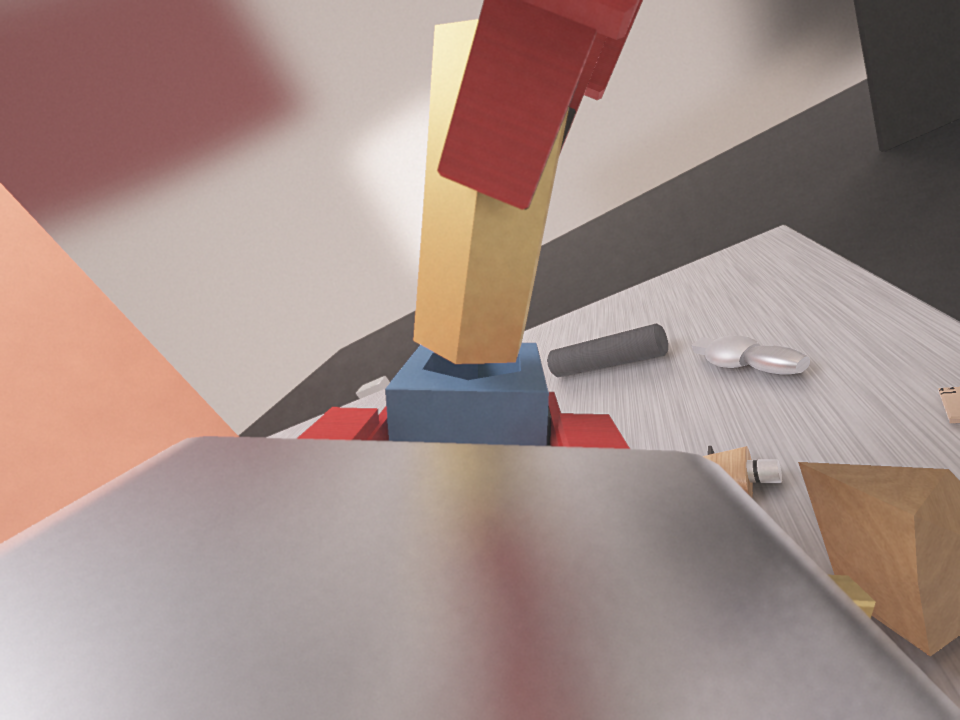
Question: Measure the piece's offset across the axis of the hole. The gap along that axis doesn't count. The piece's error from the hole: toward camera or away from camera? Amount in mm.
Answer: Toward camera, 9.4 mm.
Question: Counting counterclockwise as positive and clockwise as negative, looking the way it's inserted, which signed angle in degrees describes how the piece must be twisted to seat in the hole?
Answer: 7°
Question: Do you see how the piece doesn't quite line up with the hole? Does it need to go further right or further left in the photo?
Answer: It needs to go further right.
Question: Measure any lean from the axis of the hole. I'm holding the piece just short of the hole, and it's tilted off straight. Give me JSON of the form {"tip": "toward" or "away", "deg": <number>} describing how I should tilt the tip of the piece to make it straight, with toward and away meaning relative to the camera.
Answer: {"tip": "toward", "deg": 8}
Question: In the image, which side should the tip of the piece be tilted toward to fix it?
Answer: Right
